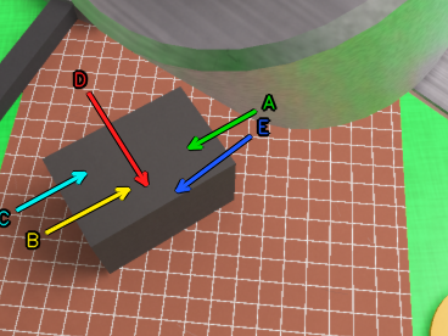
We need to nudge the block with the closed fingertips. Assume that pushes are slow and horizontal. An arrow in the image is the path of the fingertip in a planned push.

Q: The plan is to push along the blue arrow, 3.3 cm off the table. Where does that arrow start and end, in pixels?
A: From [250, 136] to [177, 190]

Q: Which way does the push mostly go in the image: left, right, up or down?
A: left

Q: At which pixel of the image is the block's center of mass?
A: [144, 180]

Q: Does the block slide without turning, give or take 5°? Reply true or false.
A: false
